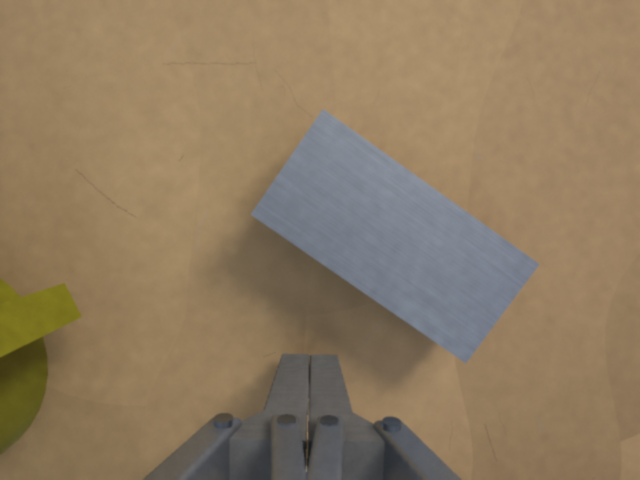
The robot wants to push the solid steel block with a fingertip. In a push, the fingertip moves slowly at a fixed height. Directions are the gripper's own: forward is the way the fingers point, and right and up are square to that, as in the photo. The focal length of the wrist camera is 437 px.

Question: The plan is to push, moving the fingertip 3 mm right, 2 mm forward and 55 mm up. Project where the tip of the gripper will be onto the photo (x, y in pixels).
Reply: [322, 214]

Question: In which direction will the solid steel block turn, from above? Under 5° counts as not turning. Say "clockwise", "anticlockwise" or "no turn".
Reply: clockwise
